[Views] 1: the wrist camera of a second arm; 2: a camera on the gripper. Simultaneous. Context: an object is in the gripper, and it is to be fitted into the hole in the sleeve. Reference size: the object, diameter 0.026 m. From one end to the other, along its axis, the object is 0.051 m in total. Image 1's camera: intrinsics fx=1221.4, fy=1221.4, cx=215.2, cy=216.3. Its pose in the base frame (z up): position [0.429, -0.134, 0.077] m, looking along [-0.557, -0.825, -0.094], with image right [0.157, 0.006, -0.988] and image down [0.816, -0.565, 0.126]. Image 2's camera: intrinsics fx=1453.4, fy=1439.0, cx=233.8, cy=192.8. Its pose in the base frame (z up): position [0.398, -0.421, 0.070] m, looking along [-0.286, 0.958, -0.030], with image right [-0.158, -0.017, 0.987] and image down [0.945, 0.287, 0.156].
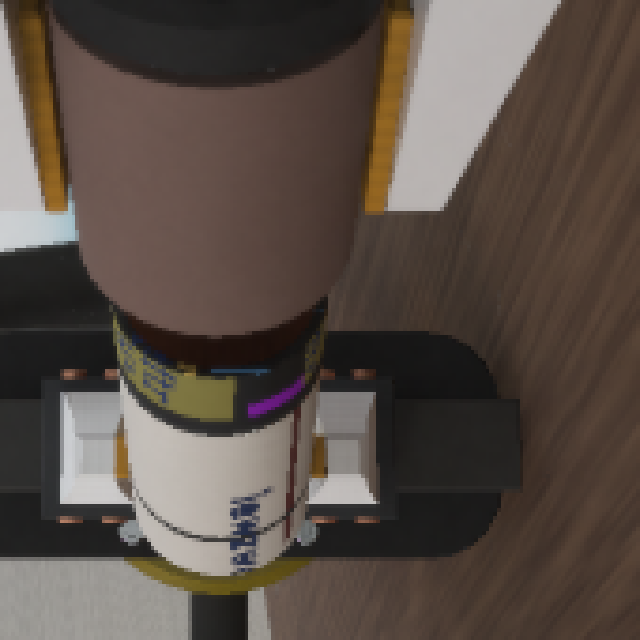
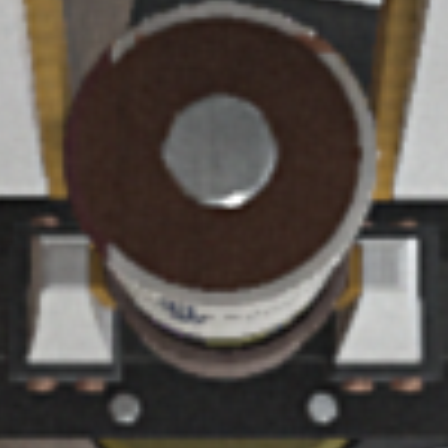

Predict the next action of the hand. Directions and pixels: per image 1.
It's lined up and straight, so slide it straight in.
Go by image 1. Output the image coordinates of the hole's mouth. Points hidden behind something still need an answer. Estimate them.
(215, 226)
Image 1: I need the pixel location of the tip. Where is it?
(219, 286)
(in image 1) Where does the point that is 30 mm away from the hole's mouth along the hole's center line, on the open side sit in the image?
(215, 377)
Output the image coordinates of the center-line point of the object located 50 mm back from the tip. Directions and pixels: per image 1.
(220, 495)
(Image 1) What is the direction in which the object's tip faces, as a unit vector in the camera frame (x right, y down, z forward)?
[0.00, -0.67, -0.75]
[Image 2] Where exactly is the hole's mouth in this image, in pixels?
(225, 240)
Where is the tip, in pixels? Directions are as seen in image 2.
(221, 233)
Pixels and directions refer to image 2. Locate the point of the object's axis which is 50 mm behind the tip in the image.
(219, 152)
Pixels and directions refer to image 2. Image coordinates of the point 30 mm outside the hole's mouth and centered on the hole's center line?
(226, 202)
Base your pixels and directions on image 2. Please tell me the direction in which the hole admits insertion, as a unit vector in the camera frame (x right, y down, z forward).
[-0.01, 0.16, 0.99]
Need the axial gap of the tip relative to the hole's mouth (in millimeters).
10 mm
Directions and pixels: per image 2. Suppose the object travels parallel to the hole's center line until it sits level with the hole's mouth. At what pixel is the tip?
(221, 244)
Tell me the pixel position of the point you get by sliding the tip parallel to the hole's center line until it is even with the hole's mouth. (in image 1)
(219, 229)
